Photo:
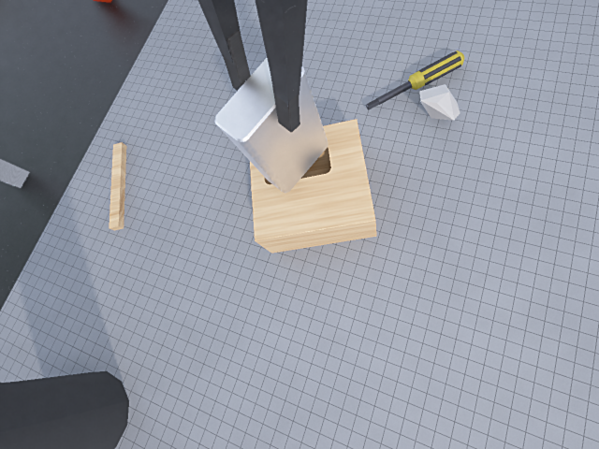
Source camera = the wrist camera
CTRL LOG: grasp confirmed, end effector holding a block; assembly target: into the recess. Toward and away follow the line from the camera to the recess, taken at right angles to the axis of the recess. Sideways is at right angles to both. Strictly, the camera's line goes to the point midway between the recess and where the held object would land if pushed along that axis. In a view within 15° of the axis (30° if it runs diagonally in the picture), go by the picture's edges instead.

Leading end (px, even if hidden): (297, 160)
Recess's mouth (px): (296, 164)
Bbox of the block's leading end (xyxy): [265, 128, 329, 194]
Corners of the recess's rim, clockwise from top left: (262, 157), (327, 143), (332, 172), (264, 185)
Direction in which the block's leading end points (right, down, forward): [0.20, 0.23, 0.95]
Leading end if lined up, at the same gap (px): (295, 162)
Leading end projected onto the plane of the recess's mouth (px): (297, 162)
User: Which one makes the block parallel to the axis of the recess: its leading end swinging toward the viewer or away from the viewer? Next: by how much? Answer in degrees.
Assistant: Toward, 4°
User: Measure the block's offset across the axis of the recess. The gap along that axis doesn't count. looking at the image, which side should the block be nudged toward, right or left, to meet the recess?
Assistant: left
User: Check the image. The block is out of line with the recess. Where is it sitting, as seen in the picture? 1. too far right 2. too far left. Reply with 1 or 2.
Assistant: 1
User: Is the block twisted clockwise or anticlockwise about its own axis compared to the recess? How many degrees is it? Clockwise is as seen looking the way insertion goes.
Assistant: Anticlockwise, 42°
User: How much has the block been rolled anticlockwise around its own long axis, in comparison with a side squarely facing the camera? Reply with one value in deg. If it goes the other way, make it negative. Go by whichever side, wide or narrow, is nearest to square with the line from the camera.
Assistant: +21
